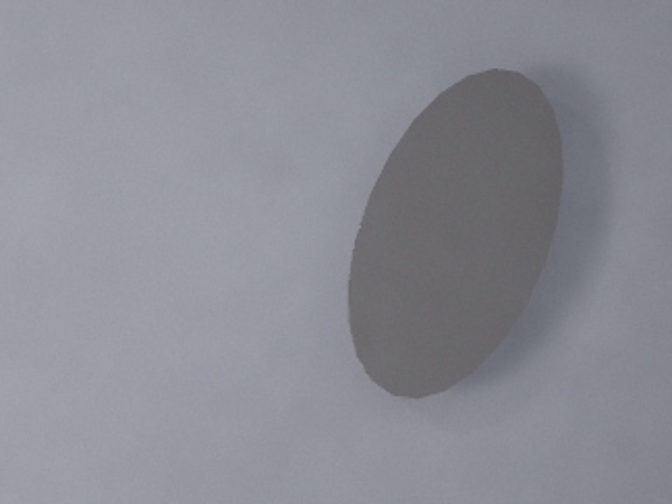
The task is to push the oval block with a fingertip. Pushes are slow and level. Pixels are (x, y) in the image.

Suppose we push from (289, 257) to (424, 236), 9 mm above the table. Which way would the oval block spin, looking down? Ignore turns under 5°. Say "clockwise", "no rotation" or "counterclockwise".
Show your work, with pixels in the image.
In the image, it goes mostly right.
The center of mass is at (453, 232).
The push's line passes through the center of mass.
Pushing right, through the center of mass, slides it with almost no turn.
Answer: no rotation
